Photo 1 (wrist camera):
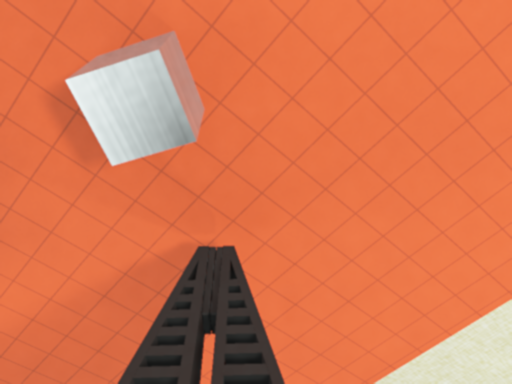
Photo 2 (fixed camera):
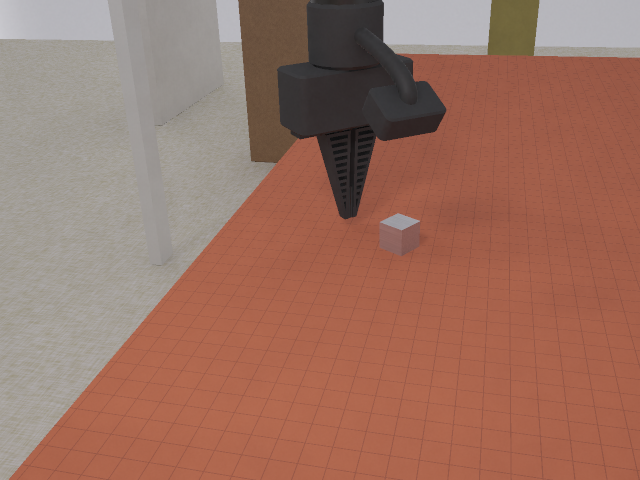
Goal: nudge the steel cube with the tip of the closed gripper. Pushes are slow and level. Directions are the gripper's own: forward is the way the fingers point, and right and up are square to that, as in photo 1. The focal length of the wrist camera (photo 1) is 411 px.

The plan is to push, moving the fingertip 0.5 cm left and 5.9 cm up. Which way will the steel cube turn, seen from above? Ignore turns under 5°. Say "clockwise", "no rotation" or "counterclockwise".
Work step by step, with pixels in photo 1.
The push goes from (217, 255) to (189, 104).
In photo 1, it goes mostly up.
The center of mass is at (144, 96).
The push's line passes right of the center of mass.
Pushing up, right of the center of mass, turns it counterclockwise.
Answer: counterclockwise
